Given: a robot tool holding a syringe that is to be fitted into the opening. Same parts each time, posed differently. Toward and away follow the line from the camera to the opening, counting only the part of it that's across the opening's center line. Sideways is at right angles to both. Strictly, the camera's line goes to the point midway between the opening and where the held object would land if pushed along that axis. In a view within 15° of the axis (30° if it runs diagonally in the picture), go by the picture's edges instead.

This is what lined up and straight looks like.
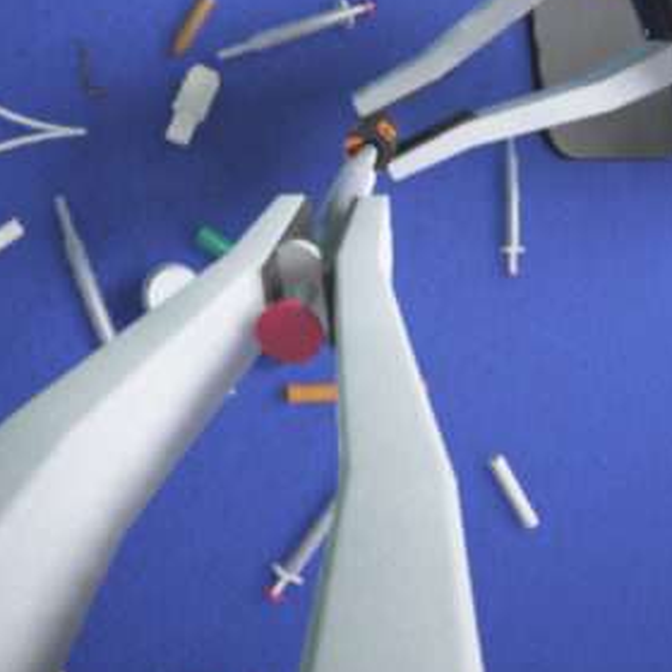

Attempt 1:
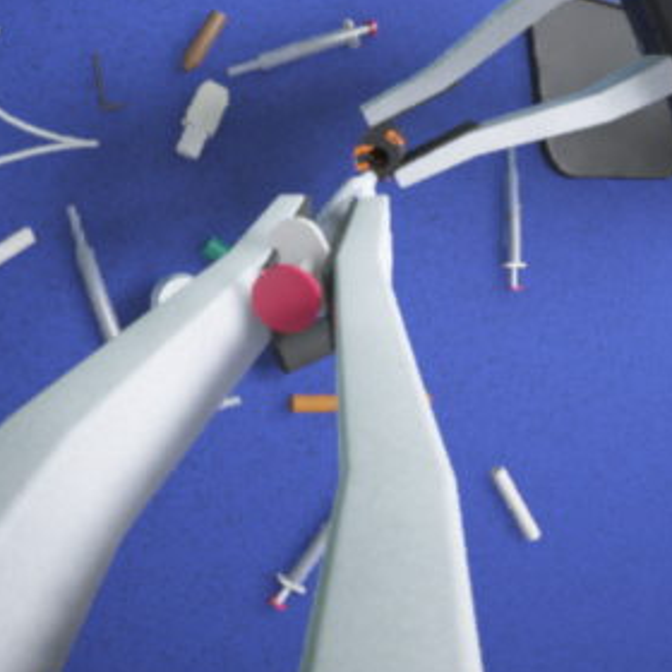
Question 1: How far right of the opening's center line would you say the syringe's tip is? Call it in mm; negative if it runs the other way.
0.0
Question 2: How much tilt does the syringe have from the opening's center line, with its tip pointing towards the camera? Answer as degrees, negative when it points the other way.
-5
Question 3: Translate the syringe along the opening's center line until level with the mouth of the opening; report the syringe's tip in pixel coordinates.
x=371, y=170

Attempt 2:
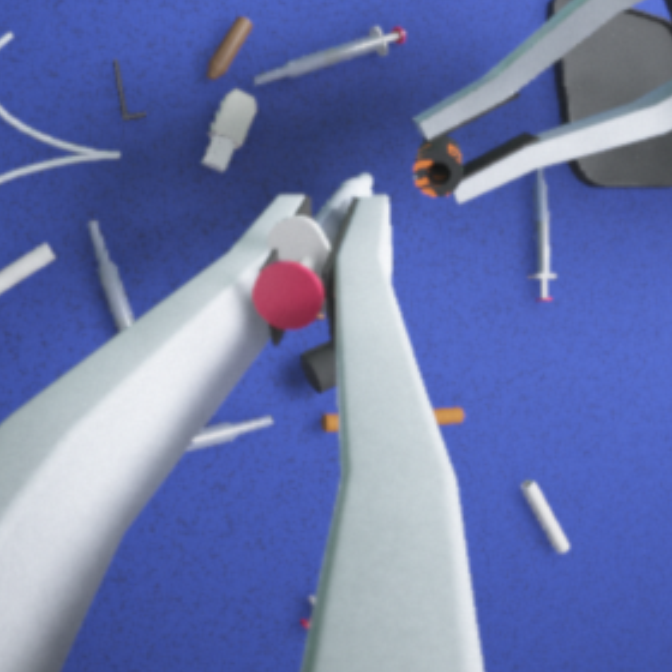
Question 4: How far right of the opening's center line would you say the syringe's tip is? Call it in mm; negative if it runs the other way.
-21.5
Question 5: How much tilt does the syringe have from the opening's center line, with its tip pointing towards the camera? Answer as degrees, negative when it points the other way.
-6
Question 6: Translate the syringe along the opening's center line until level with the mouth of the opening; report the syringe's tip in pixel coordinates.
x=365, y=180

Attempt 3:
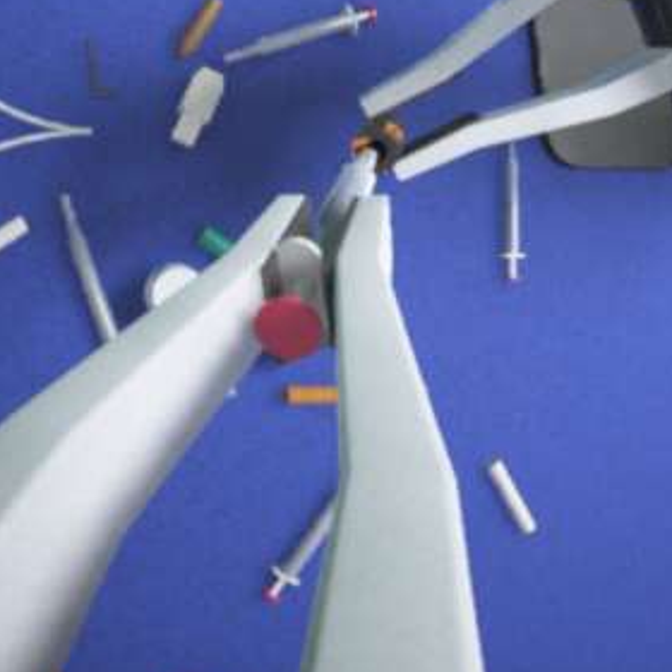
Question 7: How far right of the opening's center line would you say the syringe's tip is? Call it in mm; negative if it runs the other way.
-1.6
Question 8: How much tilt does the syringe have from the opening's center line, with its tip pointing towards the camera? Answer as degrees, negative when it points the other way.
0
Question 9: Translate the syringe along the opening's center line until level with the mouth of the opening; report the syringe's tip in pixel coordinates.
x=370, y=151

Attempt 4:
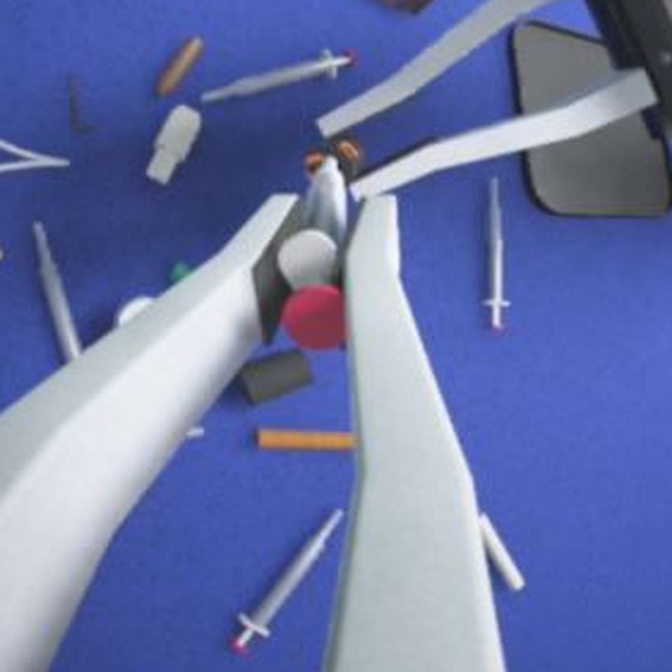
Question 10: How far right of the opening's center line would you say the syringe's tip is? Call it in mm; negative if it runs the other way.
0.0
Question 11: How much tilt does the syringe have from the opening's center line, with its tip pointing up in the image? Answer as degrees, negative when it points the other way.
4
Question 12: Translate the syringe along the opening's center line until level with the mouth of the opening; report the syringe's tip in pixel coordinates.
x=328, y=163

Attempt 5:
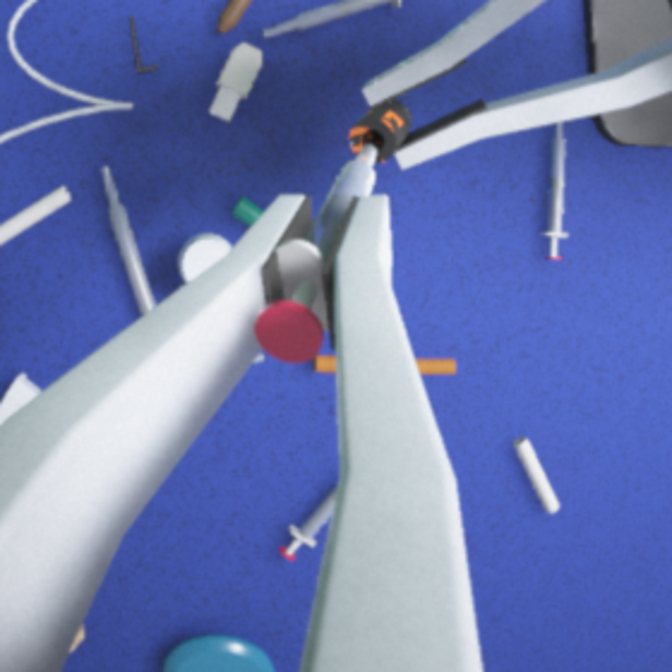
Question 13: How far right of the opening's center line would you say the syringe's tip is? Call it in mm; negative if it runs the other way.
0.1
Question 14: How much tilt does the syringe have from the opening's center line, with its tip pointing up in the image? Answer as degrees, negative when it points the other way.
-3
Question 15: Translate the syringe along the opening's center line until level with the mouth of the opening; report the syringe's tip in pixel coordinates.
x=373, y=146

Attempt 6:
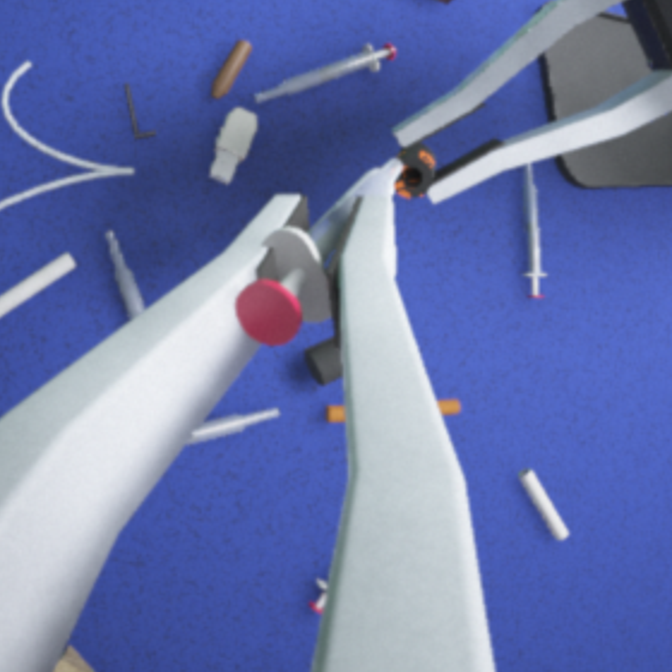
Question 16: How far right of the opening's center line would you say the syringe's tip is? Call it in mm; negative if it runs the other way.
-3.4
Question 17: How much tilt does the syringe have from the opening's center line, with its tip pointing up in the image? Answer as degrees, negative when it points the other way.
0
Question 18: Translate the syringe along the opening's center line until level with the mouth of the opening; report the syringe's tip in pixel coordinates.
x=401, y=149
